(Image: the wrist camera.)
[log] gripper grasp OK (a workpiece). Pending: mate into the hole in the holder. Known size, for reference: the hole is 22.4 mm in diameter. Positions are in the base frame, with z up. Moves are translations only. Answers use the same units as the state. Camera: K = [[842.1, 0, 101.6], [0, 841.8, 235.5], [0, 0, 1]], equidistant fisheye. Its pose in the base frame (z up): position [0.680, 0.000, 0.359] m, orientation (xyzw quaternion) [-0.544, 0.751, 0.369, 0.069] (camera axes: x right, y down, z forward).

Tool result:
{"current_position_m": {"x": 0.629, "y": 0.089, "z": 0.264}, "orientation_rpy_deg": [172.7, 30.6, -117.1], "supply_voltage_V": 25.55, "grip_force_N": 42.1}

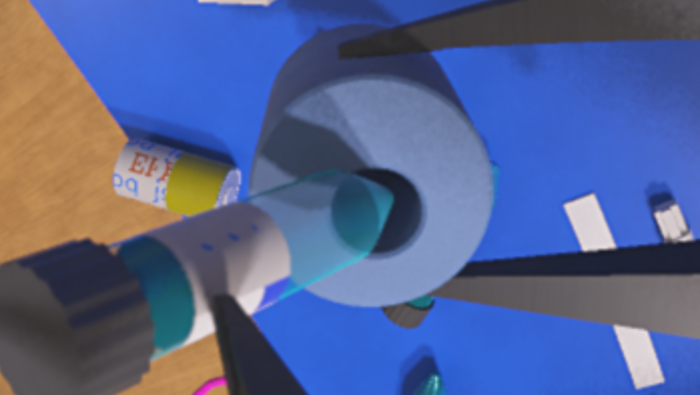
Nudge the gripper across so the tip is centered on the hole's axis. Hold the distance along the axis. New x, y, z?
{"x": 0.625, "y": 0.092, "z": 0.265}
